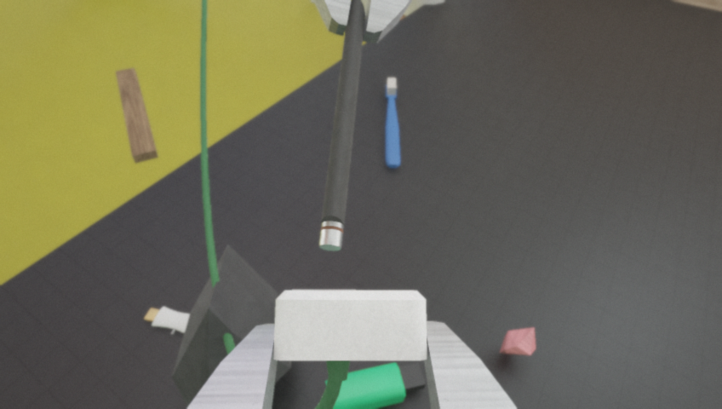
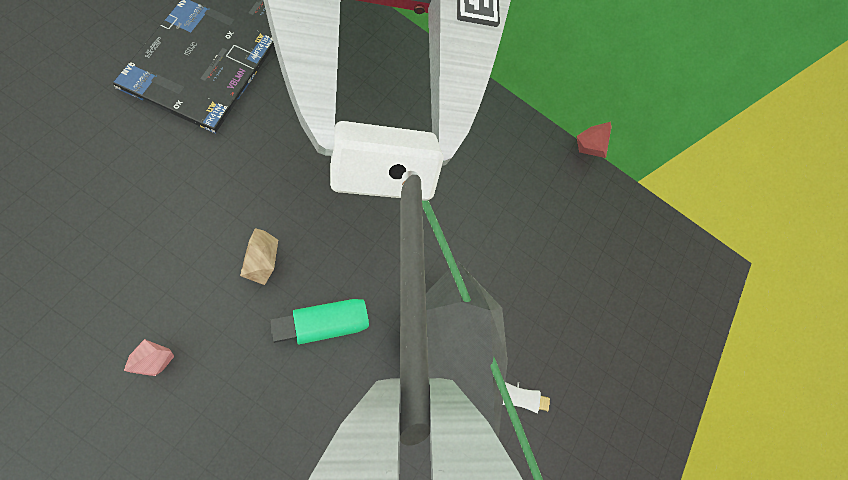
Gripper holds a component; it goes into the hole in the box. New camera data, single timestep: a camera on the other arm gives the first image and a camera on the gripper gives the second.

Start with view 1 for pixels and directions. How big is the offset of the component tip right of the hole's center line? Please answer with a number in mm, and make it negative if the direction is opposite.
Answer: -2.5

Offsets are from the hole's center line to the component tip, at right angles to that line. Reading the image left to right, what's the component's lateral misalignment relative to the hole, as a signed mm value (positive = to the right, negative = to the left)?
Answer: -2.5 mm

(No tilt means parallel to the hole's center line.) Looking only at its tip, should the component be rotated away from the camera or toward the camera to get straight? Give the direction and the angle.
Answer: Away from the camera, 11°

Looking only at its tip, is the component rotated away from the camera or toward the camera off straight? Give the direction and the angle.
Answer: Toward the camera, 11°

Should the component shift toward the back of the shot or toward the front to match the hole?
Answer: Toward the back

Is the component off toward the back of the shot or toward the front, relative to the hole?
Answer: Toward the front
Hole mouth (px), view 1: (339, 290)
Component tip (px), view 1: (330, 247)
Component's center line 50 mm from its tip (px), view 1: (347, 90)
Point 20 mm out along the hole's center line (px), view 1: (339, 215)
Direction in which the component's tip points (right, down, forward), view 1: [-0.08, 0.92, -0.39]
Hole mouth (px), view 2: (397, 171)
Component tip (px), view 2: (410, 177)
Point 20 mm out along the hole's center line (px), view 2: (404, 205)
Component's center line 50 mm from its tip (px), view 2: (412, 310)
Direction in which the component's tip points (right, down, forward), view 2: [-0.03, -0.76, 0.65]
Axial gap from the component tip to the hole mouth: 10.9 mm
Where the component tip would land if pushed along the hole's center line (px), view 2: (406, 160)
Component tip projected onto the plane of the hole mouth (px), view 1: (329, 290)
